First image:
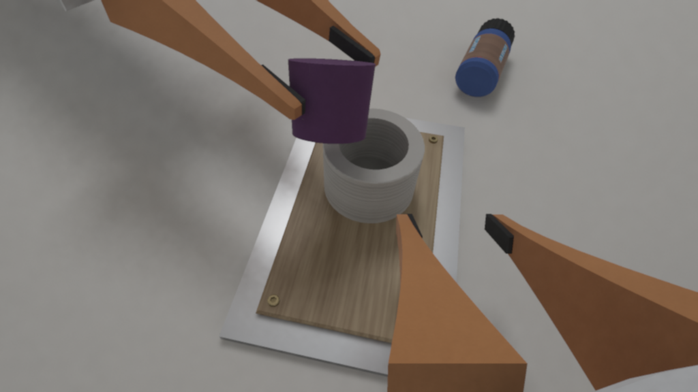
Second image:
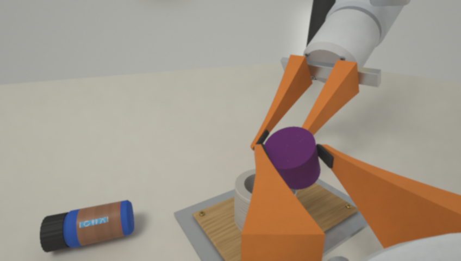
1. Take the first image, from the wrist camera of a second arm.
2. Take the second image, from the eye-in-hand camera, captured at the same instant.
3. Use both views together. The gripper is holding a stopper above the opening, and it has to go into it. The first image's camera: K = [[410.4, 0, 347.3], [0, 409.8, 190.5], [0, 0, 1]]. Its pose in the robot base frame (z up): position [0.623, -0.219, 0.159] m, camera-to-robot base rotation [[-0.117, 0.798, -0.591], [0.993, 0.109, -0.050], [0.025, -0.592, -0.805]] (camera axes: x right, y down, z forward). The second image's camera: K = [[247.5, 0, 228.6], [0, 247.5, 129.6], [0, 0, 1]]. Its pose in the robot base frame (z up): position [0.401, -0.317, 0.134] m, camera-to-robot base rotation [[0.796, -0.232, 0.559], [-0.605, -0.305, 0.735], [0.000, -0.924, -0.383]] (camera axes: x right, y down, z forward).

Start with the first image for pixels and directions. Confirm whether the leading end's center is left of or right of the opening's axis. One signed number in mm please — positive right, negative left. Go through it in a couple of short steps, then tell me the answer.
Leading end at (329, 134), opening at (373, 142)
Gap along the axis ≈ 14.6 mm
Pushed straight in, it lands at (329, 160)
Its miss has a component of 43.2 px left
Scale that way ≈ 2.48 px/mm
Offset = 43.2 / 2.48 = 17.4 mm
=> -17.4
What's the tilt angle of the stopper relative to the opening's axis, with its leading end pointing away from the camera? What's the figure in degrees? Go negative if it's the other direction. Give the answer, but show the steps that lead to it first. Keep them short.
If it were straight, the stopper would be seen about 44° from end-on
It's seen about 77° from end-on
Its top leans 77 - 44 = 33° farther from the camera, so its leading end points closer to the camera
=> -33
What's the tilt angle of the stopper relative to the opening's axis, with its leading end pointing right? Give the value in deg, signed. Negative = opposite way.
-1
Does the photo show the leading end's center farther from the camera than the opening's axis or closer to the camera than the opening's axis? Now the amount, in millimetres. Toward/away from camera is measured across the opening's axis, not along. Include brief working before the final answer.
The first image: leading end at (329, 134), opening at (373, 142)
The second image: leading end at (298, 170), opening at (265, 184)
Let g be the gap along the axis, d the offset away from the first image's camera, and s the offset to the right in the first image
s ≈ -17.4 mm
In the first image it looks 1.2 mm out along the axis: 0.69 g + 0.73 d + 0.05 s = 1.2
In the second image it looks 10.6 mm out along the axis: 0.82 g - 0.44 d + 0.35 s = 10.6
Solving: g = 14.5 mm, d = -10.9 mm
=> closer, 10.9 mm
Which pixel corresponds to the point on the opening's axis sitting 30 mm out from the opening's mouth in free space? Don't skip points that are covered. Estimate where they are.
(380, 84)
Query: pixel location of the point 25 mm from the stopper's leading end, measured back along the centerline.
(331, 63)
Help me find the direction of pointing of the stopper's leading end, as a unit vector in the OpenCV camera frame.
[-0.05, 0.93, 0.36]
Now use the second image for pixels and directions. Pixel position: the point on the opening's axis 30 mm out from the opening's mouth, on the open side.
(267, 144)
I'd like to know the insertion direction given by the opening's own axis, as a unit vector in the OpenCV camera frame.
[0.00, 0.92, 0.38]
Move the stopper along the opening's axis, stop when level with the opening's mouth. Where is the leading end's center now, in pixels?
(296, 189)
